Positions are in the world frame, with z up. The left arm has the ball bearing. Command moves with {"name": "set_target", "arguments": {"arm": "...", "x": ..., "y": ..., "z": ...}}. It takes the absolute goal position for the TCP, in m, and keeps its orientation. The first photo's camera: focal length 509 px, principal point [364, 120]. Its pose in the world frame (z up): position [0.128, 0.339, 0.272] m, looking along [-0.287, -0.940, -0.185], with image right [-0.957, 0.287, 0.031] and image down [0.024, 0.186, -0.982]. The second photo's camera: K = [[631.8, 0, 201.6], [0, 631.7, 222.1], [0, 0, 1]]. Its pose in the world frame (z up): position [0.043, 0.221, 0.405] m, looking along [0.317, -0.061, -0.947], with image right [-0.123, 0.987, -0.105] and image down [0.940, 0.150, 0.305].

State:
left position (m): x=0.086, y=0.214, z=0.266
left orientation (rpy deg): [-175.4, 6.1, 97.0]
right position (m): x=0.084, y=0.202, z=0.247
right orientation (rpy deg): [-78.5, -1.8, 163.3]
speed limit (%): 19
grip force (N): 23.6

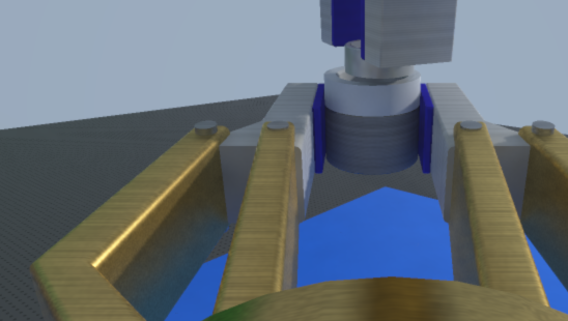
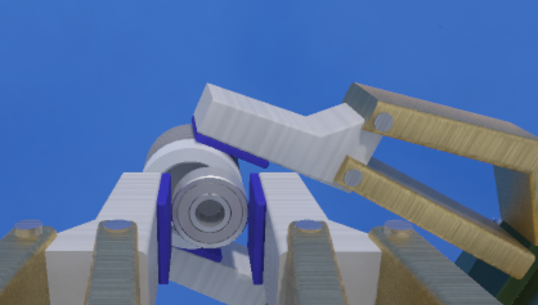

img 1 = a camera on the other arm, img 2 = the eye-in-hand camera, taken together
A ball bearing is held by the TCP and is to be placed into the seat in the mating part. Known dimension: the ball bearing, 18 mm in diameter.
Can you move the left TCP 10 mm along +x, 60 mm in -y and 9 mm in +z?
{"name": "set_target", "arguments": {"arm": "left", "x": 0.096, "y": 0.154, "z": 0.275}}
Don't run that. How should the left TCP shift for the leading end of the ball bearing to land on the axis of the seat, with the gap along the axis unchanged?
{"name": "set_target", "arguments": {"arm": "left", "x": 0.087, "y": 0.210, "z": 0.266}}
